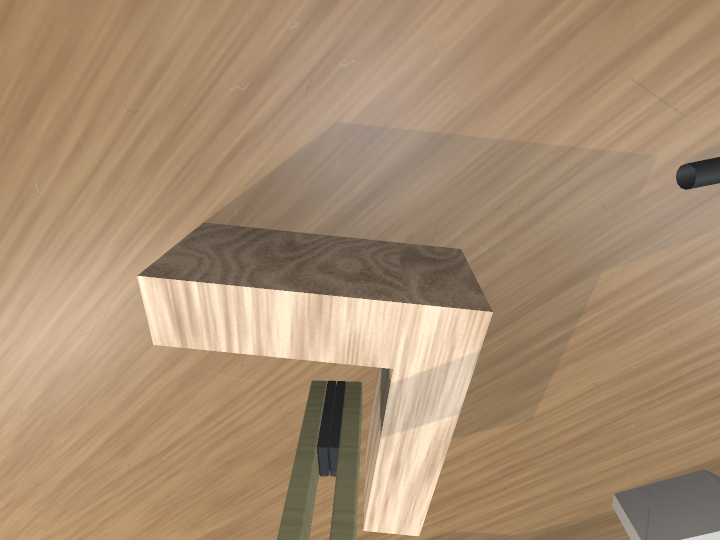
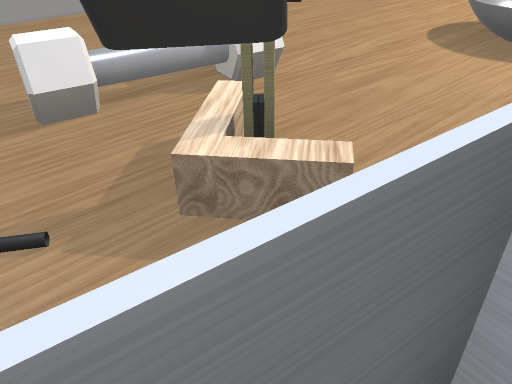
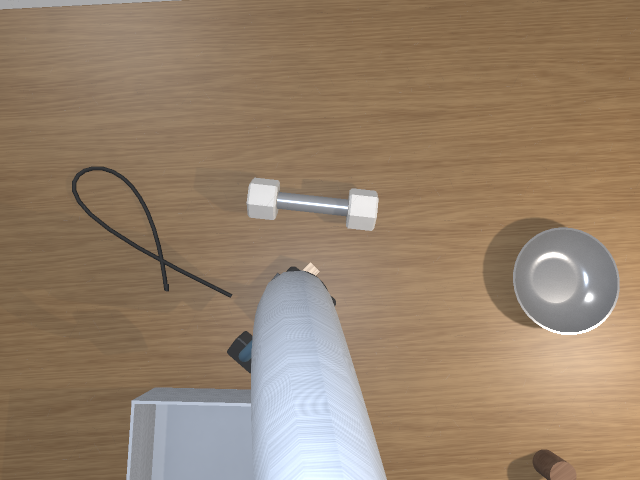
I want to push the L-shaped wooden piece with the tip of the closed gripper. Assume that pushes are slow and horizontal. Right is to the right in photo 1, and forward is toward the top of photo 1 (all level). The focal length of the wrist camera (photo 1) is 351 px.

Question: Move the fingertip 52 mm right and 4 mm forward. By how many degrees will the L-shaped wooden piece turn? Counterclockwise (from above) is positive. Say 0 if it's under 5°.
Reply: 21
